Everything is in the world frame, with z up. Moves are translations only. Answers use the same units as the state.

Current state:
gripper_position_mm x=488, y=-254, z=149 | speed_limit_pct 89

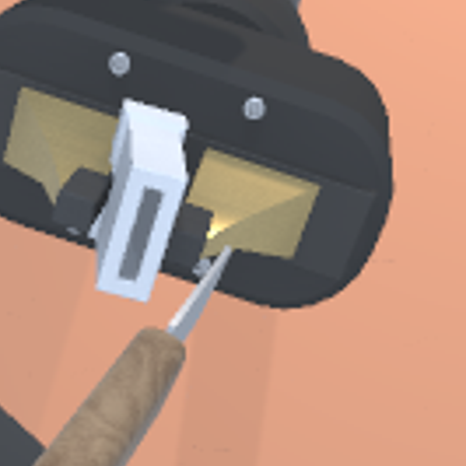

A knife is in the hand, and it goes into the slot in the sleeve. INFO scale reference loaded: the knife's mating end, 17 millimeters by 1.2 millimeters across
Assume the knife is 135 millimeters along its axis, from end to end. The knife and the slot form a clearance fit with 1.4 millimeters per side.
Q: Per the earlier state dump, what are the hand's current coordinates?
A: x=488, y=-254, z=149
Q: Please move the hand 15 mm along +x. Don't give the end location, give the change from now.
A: x=15, y=0, z=0
